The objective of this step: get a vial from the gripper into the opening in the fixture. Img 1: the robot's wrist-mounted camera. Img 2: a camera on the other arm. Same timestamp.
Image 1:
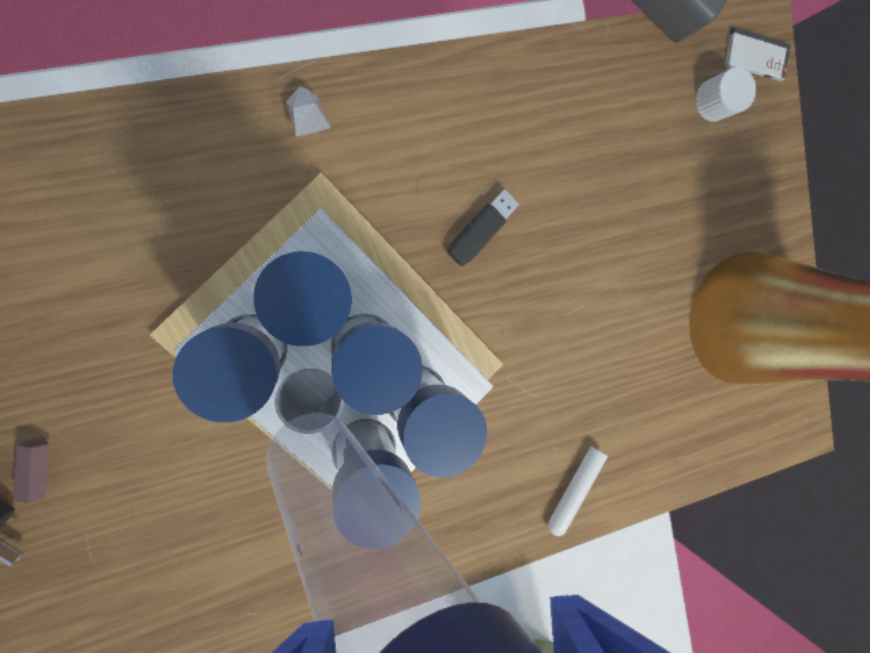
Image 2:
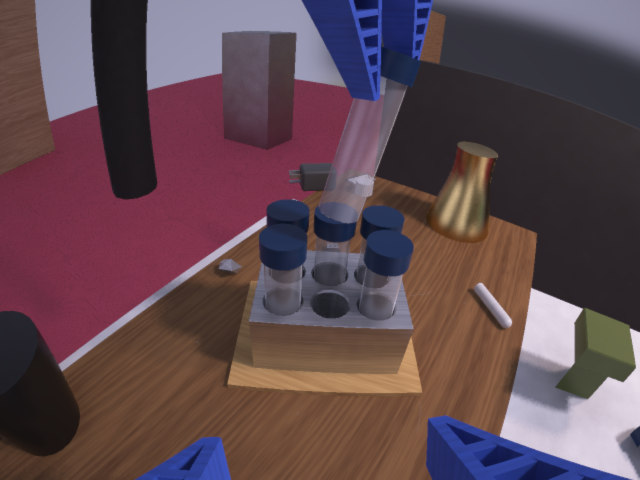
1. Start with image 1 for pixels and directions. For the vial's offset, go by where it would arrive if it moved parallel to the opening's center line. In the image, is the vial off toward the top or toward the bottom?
Top
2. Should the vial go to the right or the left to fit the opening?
It should go to the left.
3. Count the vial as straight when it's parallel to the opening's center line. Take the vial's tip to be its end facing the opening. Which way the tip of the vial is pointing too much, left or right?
It points too much to the left.
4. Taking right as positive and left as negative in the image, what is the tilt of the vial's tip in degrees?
-13°
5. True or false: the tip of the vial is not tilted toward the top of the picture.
False
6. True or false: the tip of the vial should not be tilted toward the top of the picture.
True
